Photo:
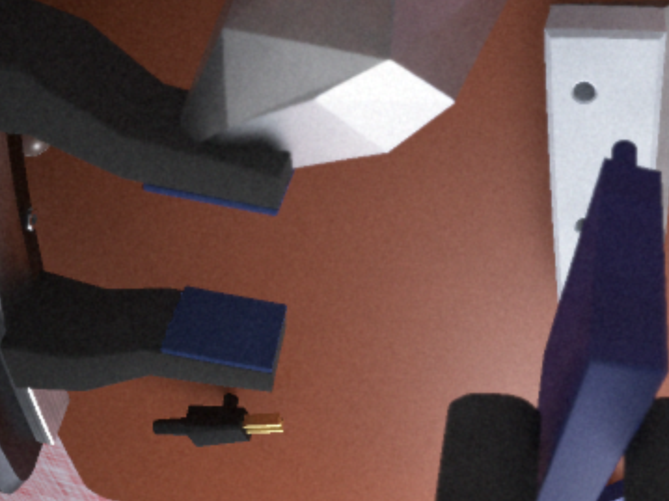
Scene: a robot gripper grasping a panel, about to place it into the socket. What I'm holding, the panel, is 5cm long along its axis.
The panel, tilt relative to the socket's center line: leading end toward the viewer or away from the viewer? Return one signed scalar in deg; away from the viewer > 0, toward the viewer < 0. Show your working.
Leading end at (597,228)
30 mm back along its center line: (588,355)
If it were straight, that would be at (591,358)
The difference has a component of 2.8 px toward the viewer
At about 3.93 px/mm, that's 2.8 / 3.93 = 0.7 mm
Its back end leans asin(0.7 / 30) = 1° that way, so its leading end points away from the viewer
So: 1
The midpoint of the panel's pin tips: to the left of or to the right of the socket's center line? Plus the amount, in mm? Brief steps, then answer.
Leading end at (597,228), socket at (584,164)
Gap along the axis ≈ 26.5 mm
Pushed straight in, it lands at (601,148)
Its miss has a component of 16.2 px to the right
Scale that way ≈ 4.55 px/mm
Offset = 16.2 / 4.55 = 3.6 mm
So: 3.6 mm right
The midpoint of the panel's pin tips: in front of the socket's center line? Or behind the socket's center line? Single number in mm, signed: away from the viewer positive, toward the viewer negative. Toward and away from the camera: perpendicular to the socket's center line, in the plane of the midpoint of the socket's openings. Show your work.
Leading end at (597,228), socket at (584,164)
Gap along the axis ≈ 26.5 mm
Pushed straight in, it lands at (601,148)
Its miss has a component of 17.6 px toward the viewer
Scale that way ≈ 3.71 px/mm
Offset = 17.6 / 3.71 = 4.7 mm
So: -4.7
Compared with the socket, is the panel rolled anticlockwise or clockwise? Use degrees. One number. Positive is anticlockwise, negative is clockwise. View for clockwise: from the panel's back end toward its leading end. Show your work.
Across its leading end, its midline runs from (586,225) to (608,230)
Matched to the socket, that would run from (586,227) to (608,228)
So it's rolled about 14° clockwise
So: -14
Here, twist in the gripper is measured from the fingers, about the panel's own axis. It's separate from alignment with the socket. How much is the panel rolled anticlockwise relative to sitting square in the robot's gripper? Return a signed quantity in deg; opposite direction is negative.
-14
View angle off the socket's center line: 36 degrees
